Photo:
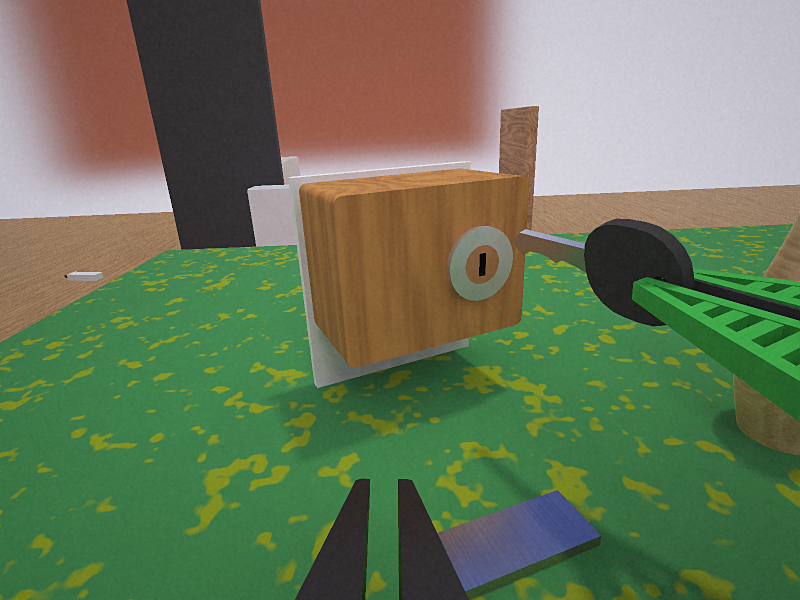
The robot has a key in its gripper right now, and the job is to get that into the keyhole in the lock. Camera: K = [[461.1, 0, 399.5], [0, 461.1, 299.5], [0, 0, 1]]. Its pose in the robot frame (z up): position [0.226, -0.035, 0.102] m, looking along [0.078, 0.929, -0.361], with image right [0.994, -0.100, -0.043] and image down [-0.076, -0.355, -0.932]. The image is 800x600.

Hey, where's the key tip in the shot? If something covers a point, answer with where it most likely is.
(517,241)
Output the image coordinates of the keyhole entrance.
(482,264)
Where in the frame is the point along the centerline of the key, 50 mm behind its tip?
(684,286)
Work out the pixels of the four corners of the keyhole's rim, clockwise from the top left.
(479,253), (486,252), (485,275), (478,276)
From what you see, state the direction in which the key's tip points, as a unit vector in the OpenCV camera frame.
[-0.49, -0.29, 0.82]
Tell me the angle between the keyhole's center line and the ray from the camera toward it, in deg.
39 degrees
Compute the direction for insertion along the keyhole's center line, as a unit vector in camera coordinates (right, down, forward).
[-0.44, -0.31, 0.85]
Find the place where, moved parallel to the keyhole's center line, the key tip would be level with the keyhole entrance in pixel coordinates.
(480,229)
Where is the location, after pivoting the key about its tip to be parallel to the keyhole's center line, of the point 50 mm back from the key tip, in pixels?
(676,289)
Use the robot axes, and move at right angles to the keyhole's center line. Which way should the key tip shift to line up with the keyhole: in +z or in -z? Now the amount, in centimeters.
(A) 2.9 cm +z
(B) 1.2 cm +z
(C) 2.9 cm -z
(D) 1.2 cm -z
D
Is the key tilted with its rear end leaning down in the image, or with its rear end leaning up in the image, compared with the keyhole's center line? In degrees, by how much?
up, 1 degree
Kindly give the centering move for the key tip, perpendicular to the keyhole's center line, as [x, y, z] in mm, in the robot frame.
[1.2, 0.4, -12.4]
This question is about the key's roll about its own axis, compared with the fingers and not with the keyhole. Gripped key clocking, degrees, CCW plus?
+12°
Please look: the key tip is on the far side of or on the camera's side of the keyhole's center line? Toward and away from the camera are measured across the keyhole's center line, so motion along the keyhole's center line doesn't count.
camera's side
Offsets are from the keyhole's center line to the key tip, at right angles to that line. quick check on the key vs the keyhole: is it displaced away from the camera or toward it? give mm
toward the camera, 6 mm
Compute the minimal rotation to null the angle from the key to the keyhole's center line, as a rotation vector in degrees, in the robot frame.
[0, 0, -3]
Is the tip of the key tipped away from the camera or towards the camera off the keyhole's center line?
towards
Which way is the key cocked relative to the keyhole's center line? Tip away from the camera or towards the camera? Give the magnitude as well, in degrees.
towards, 3 degrees
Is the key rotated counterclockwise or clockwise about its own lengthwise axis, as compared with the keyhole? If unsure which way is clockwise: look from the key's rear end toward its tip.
counterclockwise
